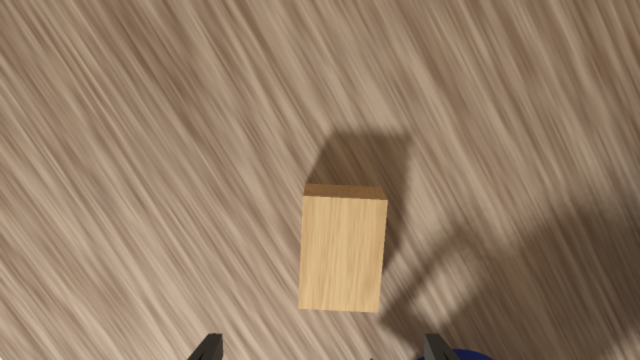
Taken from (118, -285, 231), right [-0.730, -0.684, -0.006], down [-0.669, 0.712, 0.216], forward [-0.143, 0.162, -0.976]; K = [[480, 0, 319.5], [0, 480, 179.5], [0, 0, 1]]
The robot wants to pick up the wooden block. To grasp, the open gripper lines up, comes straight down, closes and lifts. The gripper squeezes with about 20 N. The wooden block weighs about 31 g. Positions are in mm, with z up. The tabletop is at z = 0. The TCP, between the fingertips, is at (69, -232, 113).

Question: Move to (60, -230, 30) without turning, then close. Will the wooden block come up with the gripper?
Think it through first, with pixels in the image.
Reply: Open fingertips: (271, 258) and (395, 258)
Their height above the table: 30 mm
Way in: clear.
Between the pads: nothing. They close 5 mm short of it.
Answer: No.
